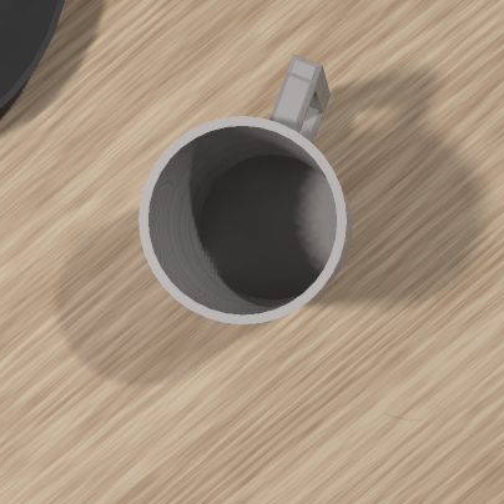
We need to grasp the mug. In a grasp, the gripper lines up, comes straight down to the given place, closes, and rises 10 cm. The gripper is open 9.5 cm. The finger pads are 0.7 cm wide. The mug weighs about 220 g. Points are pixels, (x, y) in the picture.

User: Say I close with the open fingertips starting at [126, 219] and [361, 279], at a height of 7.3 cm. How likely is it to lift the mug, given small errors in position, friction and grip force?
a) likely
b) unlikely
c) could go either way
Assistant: a
